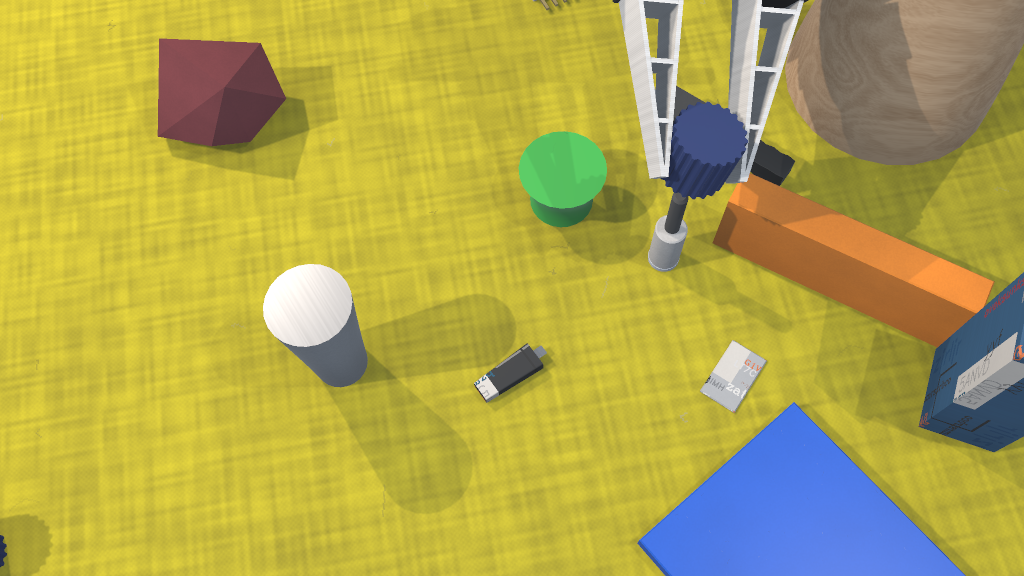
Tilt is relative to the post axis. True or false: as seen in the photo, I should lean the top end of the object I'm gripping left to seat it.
True
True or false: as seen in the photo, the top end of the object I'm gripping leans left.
False
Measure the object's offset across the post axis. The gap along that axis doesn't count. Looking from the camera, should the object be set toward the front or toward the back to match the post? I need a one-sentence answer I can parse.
It should be set toward the back.
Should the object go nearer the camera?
No
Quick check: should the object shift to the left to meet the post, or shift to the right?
It should shift to the left.
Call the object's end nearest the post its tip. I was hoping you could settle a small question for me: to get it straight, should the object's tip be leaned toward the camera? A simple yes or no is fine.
No
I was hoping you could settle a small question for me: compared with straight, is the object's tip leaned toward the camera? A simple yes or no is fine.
Yes
